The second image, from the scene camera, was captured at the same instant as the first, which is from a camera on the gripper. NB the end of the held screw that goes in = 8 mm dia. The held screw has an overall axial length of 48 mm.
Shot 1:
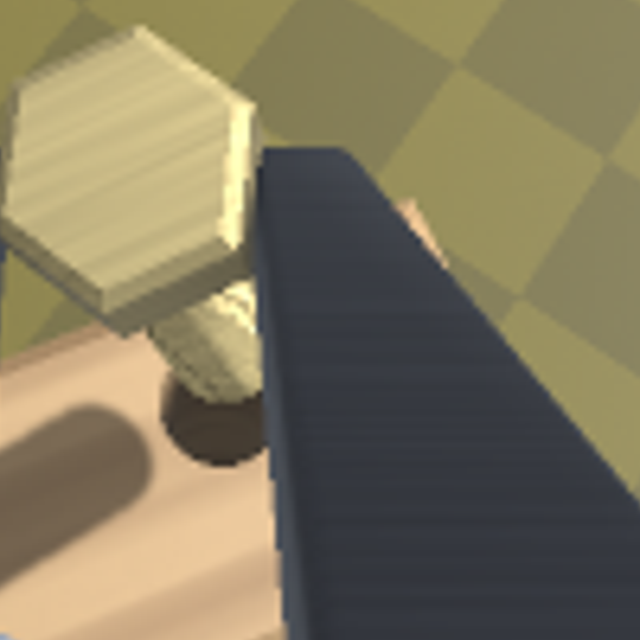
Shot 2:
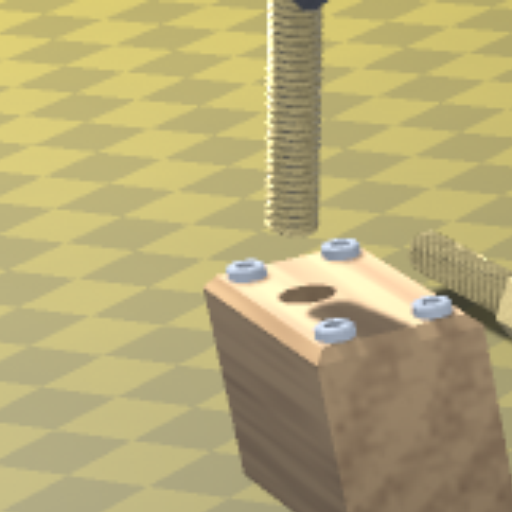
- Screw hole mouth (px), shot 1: (220, 403)
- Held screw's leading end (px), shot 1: (225, 341)
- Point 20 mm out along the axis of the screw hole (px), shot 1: (229, 285)
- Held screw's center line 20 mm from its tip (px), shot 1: (189, 279)
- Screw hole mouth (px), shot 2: (307, 294)
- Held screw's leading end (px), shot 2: (292, 226)
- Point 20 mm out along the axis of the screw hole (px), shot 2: (280, 165)
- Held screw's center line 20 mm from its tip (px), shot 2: (293, 101)
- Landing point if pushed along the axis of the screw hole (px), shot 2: (306, 294)
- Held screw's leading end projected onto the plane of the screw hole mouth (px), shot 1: (221, 401)

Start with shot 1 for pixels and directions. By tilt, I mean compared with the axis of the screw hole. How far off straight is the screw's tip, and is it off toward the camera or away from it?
13°, away from the camera

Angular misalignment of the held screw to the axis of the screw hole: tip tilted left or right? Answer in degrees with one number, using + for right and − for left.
7

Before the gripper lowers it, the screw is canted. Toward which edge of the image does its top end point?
Left

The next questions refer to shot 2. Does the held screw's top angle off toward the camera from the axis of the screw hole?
Yes
